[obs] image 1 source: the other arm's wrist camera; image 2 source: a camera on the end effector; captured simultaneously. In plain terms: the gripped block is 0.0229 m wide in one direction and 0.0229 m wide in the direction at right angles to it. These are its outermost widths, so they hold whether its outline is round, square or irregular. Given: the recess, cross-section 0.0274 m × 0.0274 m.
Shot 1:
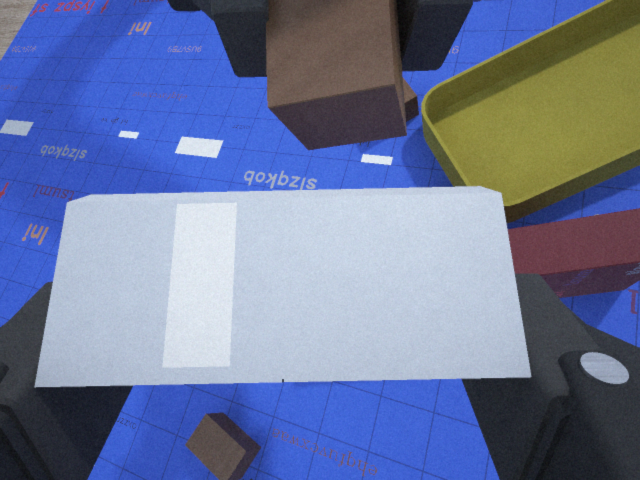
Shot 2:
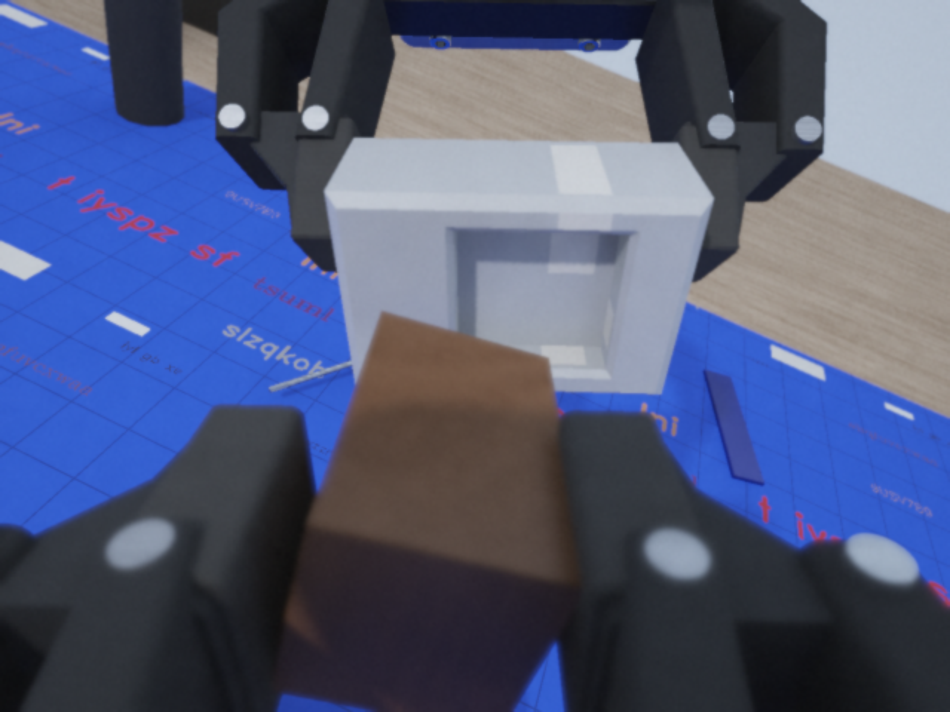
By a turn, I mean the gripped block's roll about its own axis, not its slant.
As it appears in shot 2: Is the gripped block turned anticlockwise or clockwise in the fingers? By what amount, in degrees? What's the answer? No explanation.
17° clockwise
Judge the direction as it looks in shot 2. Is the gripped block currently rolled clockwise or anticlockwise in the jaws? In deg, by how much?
17° clockwise
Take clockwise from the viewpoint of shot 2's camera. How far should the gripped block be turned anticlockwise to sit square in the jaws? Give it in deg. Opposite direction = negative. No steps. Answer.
17
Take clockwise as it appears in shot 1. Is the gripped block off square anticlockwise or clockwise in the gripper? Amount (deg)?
17° anticlockwise
